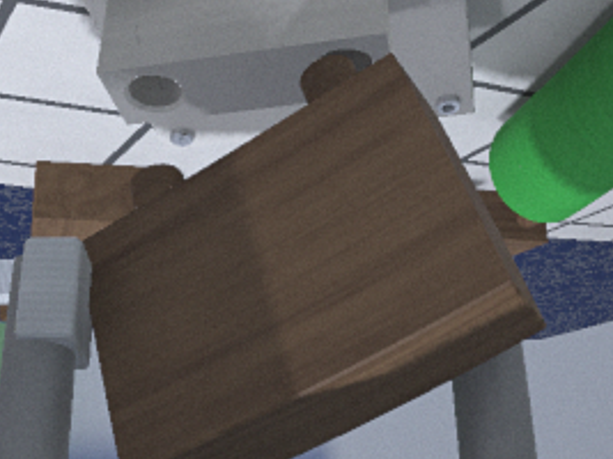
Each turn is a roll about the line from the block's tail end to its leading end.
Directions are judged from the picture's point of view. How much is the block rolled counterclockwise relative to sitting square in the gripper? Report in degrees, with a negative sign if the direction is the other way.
29.5
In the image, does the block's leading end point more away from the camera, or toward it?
away
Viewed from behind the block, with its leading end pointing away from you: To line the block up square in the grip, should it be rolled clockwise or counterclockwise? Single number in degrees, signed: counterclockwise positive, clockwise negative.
-29.5
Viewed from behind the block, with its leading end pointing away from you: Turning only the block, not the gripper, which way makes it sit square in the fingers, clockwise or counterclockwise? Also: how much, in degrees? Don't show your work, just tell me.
clockwise, 29.5 degrees
